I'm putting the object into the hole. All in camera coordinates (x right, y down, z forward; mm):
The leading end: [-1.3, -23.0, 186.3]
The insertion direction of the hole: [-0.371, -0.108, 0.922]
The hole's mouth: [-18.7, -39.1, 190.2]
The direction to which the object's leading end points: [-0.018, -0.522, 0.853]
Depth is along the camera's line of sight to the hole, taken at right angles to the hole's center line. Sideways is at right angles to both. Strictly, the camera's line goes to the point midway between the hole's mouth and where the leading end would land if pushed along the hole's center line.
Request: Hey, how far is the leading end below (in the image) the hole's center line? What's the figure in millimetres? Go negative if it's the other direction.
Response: +17.3

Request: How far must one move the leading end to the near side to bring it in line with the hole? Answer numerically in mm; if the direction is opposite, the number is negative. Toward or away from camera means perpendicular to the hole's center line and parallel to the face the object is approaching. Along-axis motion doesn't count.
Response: +11.7

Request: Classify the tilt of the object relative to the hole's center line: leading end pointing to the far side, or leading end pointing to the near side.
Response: Far side

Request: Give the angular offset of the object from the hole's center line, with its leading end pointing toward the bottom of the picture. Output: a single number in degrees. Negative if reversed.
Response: -21.6
